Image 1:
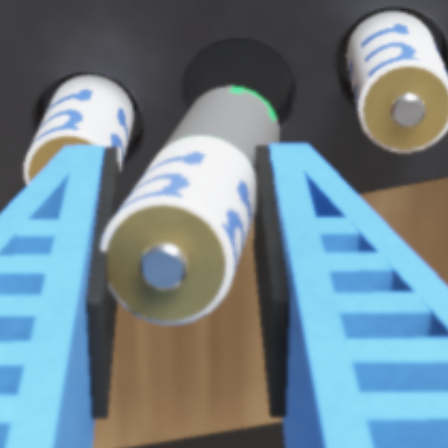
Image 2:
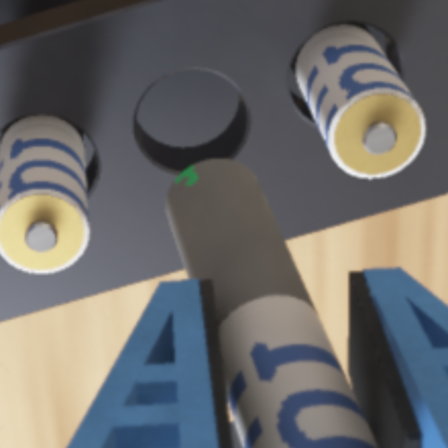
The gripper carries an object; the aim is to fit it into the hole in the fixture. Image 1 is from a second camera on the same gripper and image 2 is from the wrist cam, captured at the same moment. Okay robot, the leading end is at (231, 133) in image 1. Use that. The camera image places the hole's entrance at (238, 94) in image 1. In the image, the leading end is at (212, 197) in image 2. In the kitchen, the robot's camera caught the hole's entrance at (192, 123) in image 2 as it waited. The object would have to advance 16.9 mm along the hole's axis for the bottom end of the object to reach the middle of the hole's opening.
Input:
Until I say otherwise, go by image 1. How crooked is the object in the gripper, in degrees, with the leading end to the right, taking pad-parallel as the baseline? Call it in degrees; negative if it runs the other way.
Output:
9
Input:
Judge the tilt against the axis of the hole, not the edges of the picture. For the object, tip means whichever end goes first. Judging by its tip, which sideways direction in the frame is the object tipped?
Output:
Right
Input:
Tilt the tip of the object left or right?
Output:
Left
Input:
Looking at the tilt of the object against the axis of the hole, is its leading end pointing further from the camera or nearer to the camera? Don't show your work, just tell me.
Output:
Further
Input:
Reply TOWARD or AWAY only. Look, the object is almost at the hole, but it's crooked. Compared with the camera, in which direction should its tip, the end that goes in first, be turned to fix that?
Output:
TOWARD
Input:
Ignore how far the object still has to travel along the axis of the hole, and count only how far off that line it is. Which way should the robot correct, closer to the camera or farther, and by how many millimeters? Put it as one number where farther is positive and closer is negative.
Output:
+1 mm
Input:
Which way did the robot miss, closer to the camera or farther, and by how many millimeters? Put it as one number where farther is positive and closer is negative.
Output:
-1 mm
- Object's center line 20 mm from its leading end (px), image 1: (207, 181)
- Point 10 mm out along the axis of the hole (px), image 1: (236, 122)
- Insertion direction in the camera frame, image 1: [0.05, -0.40, 0.91]
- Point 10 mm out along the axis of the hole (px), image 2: (201, 159)
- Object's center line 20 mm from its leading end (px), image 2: (257, 314)
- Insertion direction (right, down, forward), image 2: [-0.07, -0.48, 0.88]
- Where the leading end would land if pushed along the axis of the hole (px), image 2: (196, 132)
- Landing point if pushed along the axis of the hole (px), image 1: (234, 84)
